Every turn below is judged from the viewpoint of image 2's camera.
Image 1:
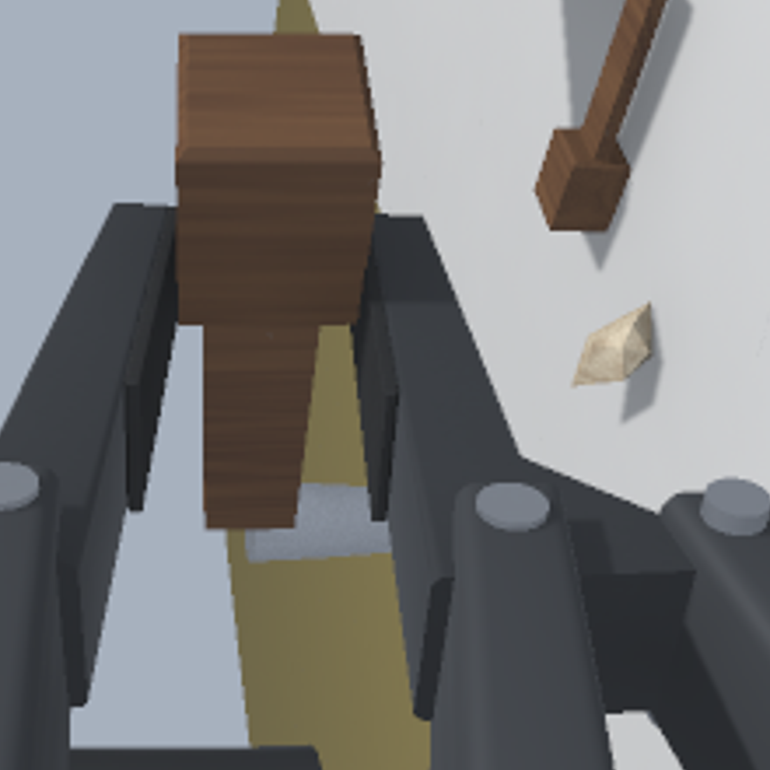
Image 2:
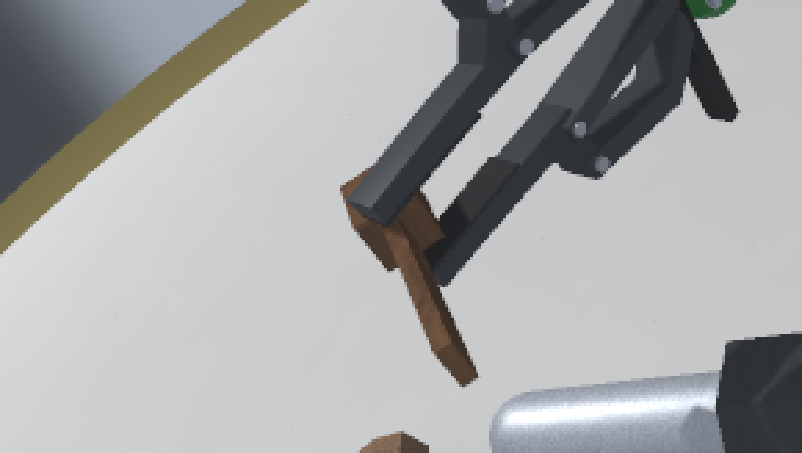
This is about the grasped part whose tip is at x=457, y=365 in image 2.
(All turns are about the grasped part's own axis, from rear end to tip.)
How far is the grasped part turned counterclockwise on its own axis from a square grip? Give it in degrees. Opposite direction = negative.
-4
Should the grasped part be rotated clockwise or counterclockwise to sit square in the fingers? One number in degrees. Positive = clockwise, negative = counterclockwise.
-4
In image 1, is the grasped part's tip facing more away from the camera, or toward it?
Away
